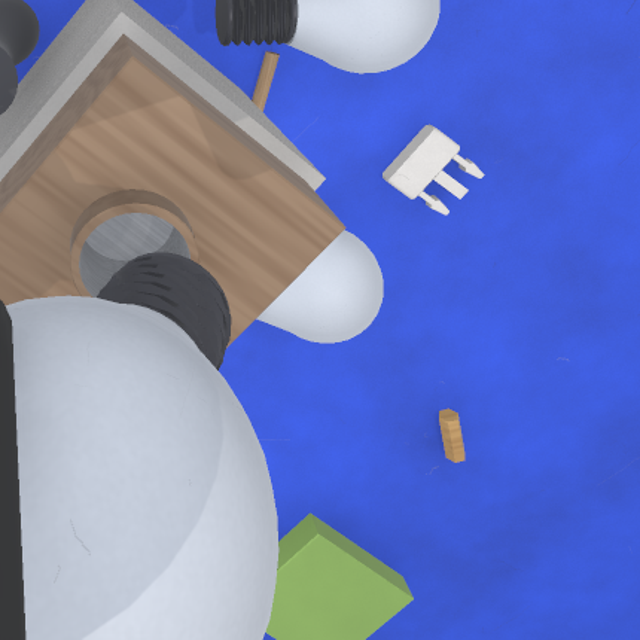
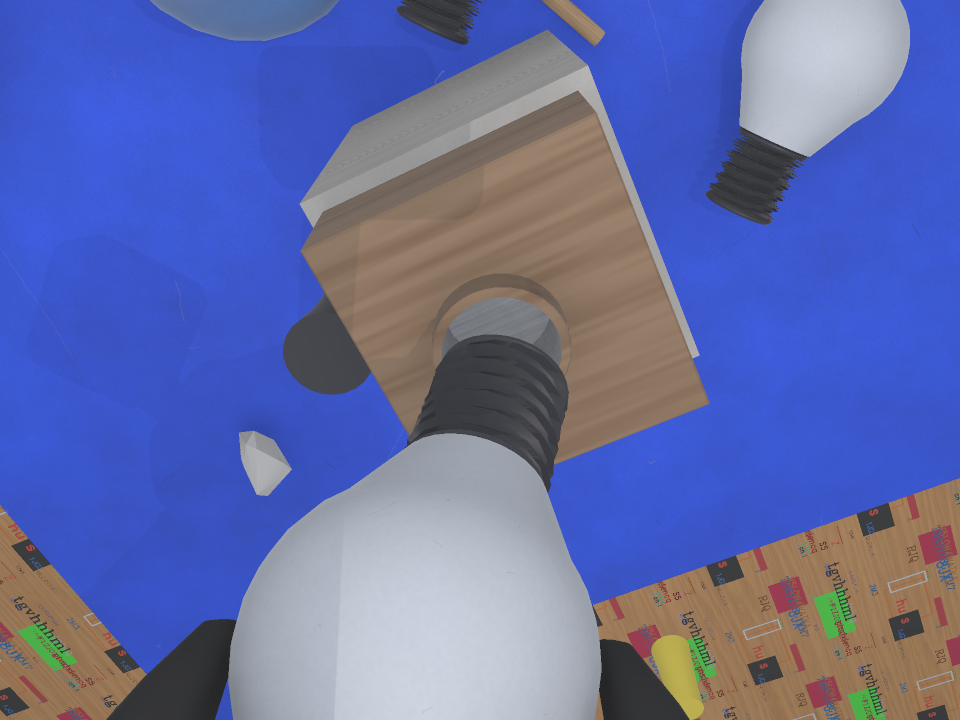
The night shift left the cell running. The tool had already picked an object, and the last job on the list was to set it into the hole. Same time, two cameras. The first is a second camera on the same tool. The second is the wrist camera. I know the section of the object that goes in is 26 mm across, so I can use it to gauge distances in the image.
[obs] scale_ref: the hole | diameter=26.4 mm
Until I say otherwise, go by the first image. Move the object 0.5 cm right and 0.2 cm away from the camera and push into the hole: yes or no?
No. That move goes the wrong way. Swing the object's rear end 19° right and 10° away from the camera, pivoting on its leading end. Shift the object 0.5 cm left and 0.2 cm away from the camera. Then slide it straight in.
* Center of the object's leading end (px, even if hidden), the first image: [168, 310]
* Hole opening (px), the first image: [134, 264]
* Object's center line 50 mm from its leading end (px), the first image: [83, 472]
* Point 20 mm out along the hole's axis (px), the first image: [143, 311]
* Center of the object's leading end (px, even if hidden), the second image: [503, 382]
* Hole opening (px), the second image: [501, 353]
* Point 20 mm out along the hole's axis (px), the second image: [505, 397]
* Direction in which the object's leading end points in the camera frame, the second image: [0.23, -0.65, 0.72]
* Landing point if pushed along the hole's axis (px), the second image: [499, 331]
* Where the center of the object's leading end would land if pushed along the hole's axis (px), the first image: [154, 252]

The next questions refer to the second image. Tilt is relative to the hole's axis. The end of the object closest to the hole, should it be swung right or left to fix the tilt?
It should be swung left.

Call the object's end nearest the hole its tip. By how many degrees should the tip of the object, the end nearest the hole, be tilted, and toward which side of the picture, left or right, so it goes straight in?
16° to the left
